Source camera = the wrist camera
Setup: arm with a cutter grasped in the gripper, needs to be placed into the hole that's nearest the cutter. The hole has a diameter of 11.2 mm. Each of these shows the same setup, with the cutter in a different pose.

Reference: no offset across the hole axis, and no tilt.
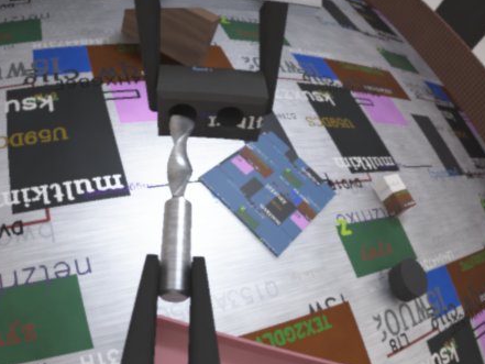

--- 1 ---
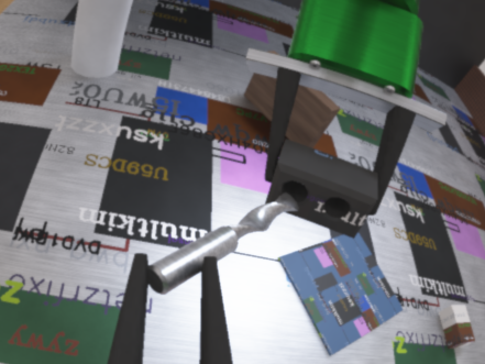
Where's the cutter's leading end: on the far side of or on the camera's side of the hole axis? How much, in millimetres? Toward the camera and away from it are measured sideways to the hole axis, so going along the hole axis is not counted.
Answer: far side, 2.7 mm

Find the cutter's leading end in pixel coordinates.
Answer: (290, 201)

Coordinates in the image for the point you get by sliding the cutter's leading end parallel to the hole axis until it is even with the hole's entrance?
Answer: (291, 198)

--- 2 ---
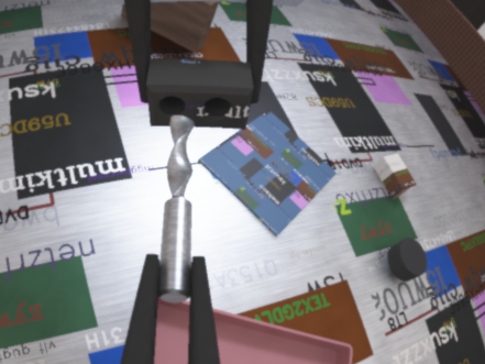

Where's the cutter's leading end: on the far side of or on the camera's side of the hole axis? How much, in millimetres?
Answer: camera's side, 3.8 mm

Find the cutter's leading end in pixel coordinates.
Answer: (182, 120)

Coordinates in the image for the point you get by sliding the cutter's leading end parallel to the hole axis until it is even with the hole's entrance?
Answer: (183, 101)
